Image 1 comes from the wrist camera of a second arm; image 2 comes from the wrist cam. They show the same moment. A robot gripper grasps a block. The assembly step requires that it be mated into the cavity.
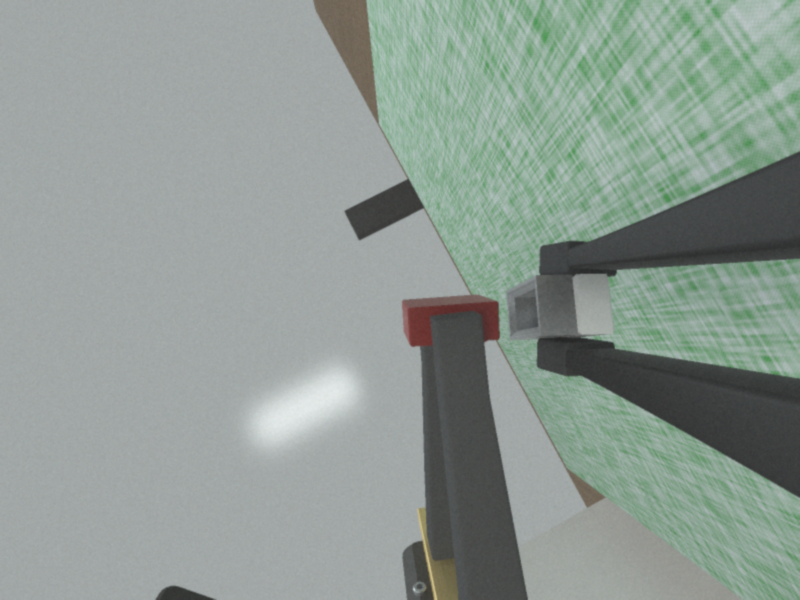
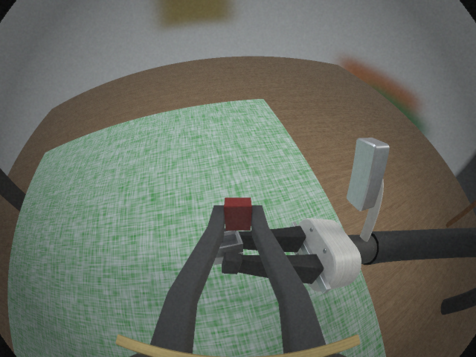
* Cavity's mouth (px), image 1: (521, 310)
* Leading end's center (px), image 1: (489, 315)
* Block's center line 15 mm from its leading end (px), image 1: (440, 318)
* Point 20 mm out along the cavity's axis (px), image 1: (463, 312)
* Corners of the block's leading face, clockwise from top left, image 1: (479, 295), (498, 302), (499, 337), (480, 325)
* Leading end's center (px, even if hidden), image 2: (238, 226)
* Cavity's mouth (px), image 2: (224, 239)
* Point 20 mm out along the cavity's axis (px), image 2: (223, 222)
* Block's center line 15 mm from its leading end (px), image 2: (237, 212)
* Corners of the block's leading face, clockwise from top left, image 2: (227, 222), (249, 221), (249, 230), (226, 230)
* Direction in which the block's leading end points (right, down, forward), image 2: [0.01, 0.86, 0.50]
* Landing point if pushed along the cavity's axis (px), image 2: (238, 238)
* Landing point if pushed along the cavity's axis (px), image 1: (536, 313)

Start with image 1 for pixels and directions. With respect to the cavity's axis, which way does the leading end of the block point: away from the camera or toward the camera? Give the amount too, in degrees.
0°

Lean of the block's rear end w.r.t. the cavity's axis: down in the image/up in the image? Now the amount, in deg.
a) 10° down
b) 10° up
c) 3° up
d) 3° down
d

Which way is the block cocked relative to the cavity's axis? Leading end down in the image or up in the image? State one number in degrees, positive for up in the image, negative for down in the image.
3

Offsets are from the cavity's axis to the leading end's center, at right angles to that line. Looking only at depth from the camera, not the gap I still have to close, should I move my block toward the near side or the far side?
Toward the far side.

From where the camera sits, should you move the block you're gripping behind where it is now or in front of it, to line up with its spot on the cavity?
Behind

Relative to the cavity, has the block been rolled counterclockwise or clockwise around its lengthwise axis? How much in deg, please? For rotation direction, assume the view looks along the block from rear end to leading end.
15° clockwise

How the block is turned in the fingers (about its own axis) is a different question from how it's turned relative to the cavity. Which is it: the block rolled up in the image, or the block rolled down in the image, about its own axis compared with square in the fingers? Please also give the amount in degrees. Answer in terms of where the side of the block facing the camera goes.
0°
